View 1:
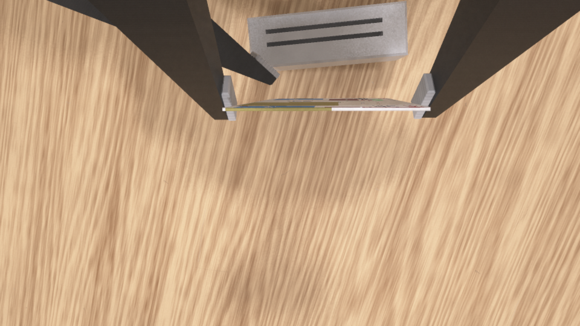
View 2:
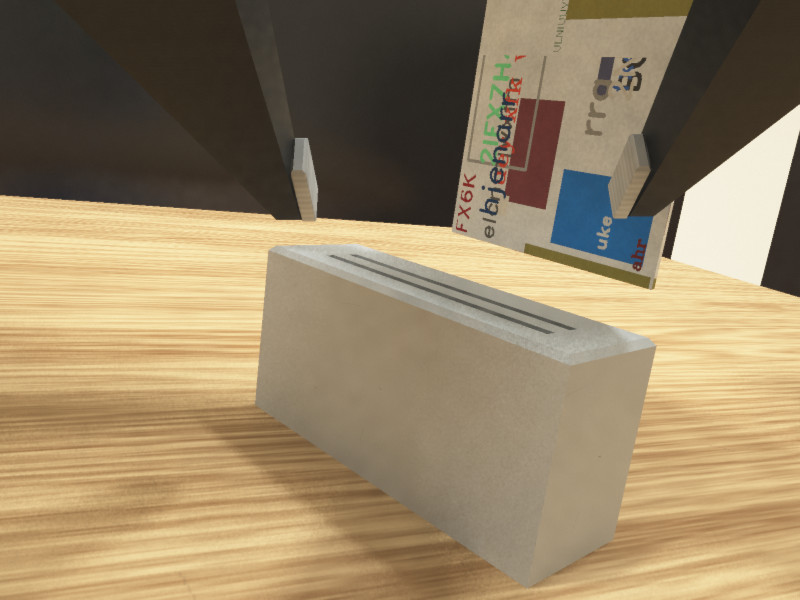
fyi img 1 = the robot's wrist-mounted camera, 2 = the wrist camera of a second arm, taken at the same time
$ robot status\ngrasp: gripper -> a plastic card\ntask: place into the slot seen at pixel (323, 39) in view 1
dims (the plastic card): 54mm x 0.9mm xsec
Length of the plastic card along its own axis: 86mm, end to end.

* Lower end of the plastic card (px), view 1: (329, 99)
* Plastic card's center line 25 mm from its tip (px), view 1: (328, 101)
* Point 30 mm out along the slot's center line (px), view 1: (321, 29)
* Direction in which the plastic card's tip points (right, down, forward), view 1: [0.12, -0.19, 0.97]
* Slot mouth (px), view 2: (447, 286)
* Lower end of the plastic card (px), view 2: (539, 257)
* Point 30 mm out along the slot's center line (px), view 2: (472, 119)
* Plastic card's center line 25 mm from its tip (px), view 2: (561, 136)
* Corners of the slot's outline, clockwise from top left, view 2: (350, 255), (357, 254), (575, 328), (568, 329)
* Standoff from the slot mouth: 4.5 mm
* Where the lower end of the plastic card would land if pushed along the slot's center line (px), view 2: (535, 278)
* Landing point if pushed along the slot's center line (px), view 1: (329, 99)
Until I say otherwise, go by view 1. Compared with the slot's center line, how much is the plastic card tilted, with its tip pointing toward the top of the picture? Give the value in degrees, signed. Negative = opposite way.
0
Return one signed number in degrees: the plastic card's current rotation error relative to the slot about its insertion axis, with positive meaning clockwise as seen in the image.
4
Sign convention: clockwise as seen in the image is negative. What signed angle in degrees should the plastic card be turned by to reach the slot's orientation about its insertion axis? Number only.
4
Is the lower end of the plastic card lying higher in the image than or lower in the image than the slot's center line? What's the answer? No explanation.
Lower
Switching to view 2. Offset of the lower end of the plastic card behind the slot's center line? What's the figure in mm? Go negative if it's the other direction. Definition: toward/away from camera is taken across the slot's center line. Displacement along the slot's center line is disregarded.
22.8
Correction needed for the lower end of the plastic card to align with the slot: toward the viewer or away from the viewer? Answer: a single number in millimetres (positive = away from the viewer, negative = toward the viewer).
-22.8
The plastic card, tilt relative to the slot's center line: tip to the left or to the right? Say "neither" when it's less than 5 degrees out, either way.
neither
